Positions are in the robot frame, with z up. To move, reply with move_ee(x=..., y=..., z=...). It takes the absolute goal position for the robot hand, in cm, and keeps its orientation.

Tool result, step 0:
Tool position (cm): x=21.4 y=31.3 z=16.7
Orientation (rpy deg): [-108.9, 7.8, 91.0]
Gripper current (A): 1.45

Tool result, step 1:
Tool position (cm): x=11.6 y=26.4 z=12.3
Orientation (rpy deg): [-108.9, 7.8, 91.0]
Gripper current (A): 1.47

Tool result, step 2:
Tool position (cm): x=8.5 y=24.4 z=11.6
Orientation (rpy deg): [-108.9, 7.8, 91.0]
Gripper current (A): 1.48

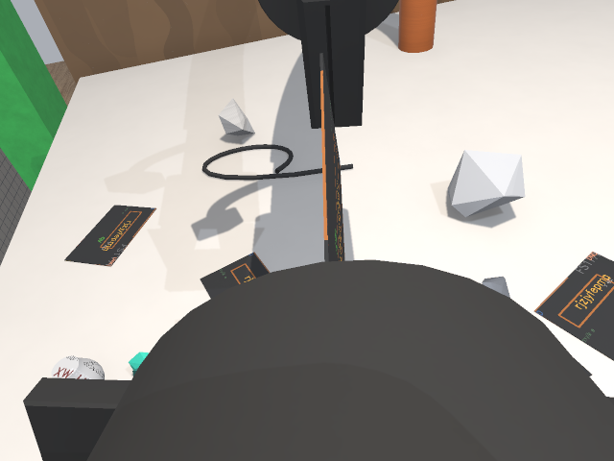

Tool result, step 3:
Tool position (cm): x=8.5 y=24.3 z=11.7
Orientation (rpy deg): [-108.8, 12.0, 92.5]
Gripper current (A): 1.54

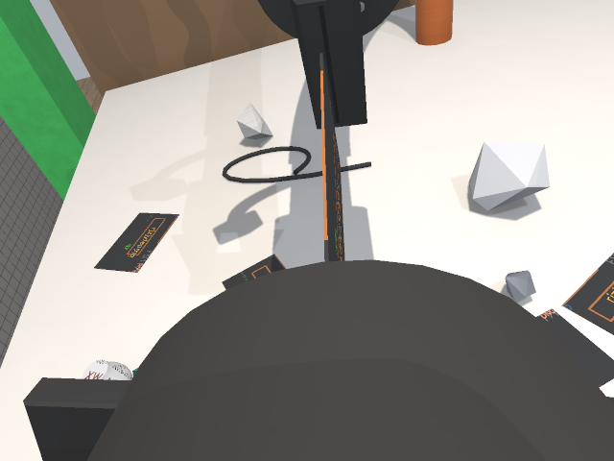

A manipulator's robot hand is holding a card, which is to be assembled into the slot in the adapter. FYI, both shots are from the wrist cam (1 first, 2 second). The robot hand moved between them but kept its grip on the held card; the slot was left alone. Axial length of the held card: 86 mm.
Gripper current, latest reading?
1.54 A
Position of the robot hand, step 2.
x=8.5 y=24.4 z=11.6
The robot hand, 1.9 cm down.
move_ee(x=8.5, y=24.3, z=9.8)
